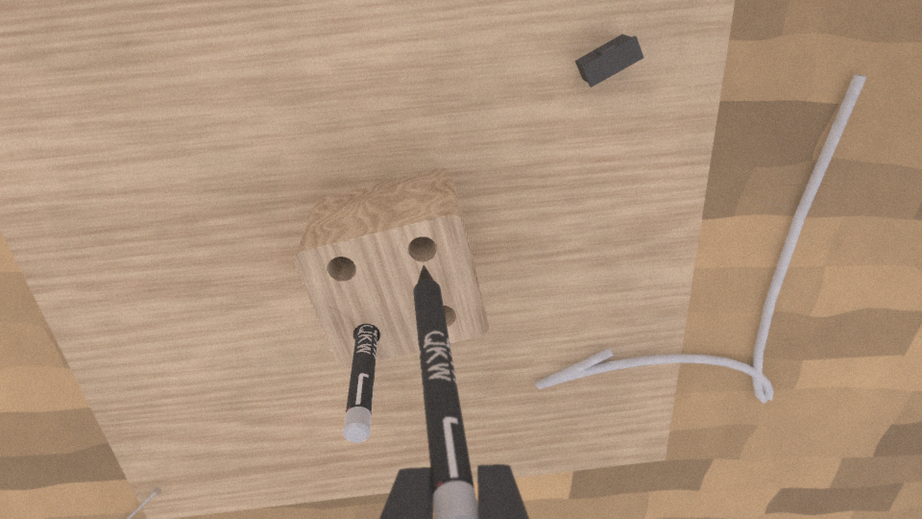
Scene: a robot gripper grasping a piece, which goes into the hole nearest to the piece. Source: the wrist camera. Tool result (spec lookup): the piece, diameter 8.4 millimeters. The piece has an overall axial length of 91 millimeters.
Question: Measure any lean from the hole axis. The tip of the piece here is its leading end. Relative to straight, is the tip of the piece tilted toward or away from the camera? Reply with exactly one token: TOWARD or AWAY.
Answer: TOWARD
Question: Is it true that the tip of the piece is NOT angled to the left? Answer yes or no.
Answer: no
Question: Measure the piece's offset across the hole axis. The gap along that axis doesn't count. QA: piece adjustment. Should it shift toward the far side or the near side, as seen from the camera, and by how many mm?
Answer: Far side, 5.2 mm
